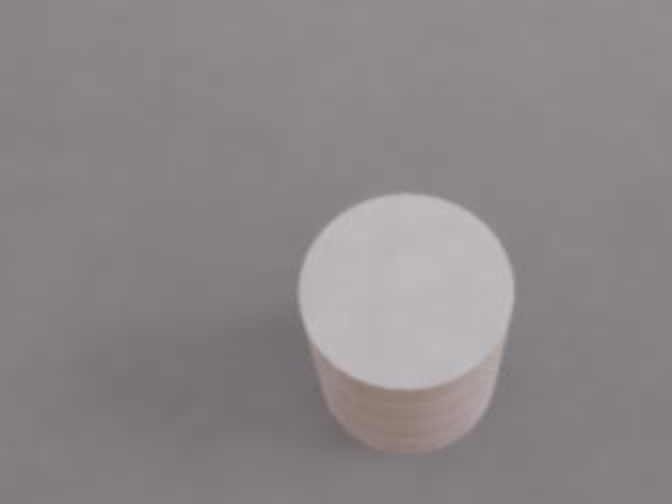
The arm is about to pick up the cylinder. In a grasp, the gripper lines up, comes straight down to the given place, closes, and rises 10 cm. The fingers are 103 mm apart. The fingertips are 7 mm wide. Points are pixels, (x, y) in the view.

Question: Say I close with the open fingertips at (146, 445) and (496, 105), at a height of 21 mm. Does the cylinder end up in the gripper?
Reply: No
